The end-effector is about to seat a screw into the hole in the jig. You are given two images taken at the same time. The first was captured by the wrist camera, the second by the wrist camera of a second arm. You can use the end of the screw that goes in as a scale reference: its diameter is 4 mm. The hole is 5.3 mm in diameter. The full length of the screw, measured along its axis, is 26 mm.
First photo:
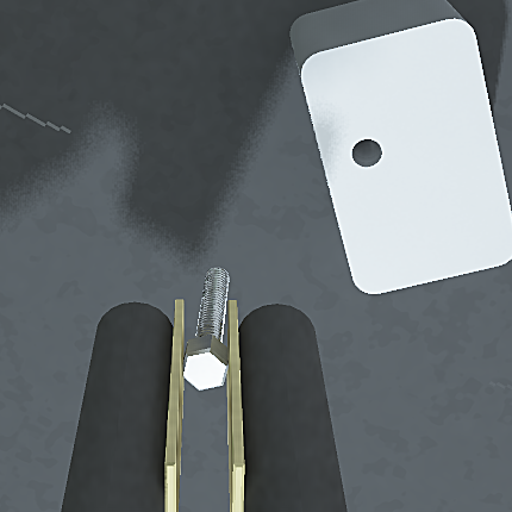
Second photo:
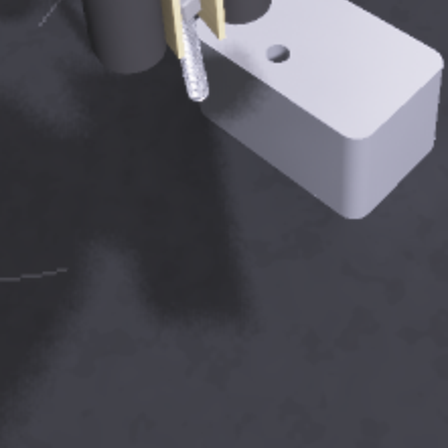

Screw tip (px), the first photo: (217, 277)
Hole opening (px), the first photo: (366, 153)
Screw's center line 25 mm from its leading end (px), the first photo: (205, 365)
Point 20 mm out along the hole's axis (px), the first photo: (385, 201)
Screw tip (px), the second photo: (198, 93)
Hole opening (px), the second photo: (277, 53)
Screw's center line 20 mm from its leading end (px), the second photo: (182, 17)
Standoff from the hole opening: 17.7 mm
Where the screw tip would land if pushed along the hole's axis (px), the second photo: (204, 154)
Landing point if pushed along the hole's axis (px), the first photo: (216, 228)

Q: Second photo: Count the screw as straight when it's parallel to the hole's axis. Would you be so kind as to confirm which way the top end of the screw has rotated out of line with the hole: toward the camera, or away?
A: Toward

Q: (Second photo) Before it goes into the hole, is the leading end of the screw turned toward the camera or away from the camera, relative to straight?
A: away

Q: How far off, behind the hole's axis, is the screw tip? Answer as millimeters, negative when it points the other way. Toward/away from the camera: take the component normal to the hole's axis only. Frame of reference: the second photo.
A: -25.8

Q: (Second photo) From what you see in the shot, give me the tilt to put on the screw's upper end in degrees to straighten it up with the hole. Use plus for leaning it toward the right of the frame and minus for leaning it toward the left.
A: 4°
